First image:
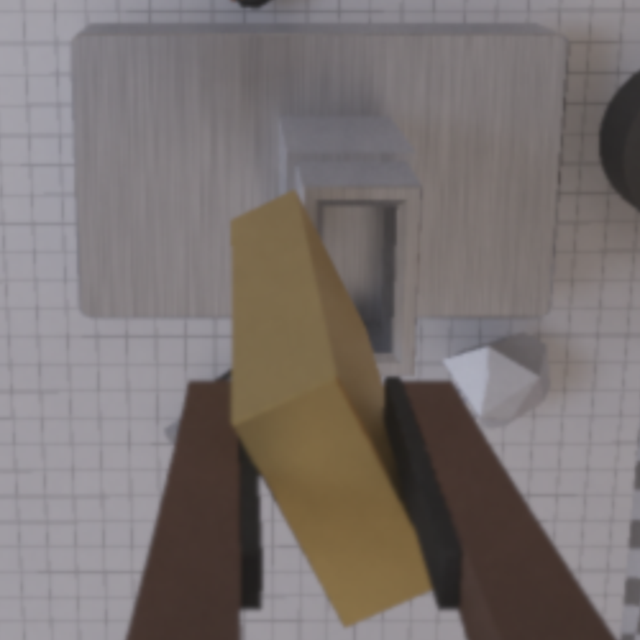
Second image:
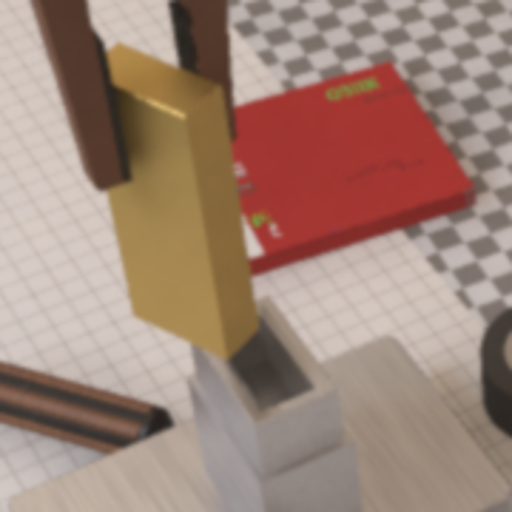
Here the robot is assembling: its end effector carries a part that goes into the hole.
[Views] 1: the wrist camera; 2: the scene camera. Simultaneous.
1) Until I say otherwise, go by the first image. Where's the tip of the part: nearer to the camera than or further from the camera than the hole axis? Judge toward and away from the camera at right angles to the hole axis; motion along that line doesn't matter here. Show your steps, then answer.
The first image: tip at [298, 272], hole at [359, 283]
The second image: tip at [196, 323], hole at [261, 357]
Let g be the gap along the axis, d the offset away from the first image's camera, and s the offset to the right in the first image
s ≈ -11.0 mm
In the first image it looks -5.3 mm out along the axis: 0.36 g + 0.93 d + 0.06 s = -5.3
In the second image it looks 11.3 mm out along the axis: 0.69 g - 0.6 d + 0.41 s = 11.3
Solving: g = 13.9 mm, d = -10.4 mm
Final answer: Nearer
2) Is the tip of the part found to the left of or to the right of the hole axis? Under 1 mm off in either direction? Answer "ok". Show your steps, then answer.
Tip at [298, 272], hole at [359, 283]
Gap along the axis ≈ 14.0 mm
Pushed straight in, it lands at [294, 249]
Its miss has a component of 54.8 px to the left
Scale that way ≈ 4.99 px/mm
Offset = 54.8 / 4.99 = 11.0 mm
Final answer: Left
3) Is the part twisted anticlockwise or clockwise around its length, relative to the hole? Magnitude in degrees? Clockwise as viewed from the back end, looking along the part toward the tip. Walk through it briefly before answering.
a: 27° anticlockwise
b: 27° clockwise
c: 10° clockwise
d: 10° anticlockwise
Across its tip, its midline runs from [266, 287] to [330, 257]
Matched to the hole, that would run from [263, 272] to [333, 272]
So it's rolled about 27° anticlockwise
Final answer: a
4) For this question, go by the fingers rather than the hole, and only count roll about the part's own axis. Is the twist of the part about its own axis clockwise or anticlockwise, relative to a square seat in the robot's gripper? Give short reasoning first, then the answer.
Across its tip, its midline runs from [266, 287] to [330, 257]
Square in the fingers, that would run from [263, 272] to [333, 272]
So it's rolled about 27° anticlockwise
Final answer: Anticlockwise
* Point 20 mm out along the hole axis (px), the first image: [372, 320]
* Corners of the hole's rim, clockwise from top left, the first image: [324, 208], [398, 208], [393, 356], [321, 356]
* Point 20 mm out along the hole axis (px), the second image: [253, 304]
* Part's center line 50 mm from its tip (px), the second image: [169, 179]
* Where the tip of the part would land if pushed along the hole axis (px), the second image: [203, 360]
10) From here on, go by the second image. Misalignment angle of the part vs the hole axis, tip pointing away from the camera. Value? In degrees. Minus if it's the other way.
0
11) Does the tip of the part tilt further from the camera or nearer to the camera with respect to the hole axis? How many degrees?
0°
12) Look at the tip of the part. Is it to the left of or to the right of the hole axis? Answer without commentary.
Left
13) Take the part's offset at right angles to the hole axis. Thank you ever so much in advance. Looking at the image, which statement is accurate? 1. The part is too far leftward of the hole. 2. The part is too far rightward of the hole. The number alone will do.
1
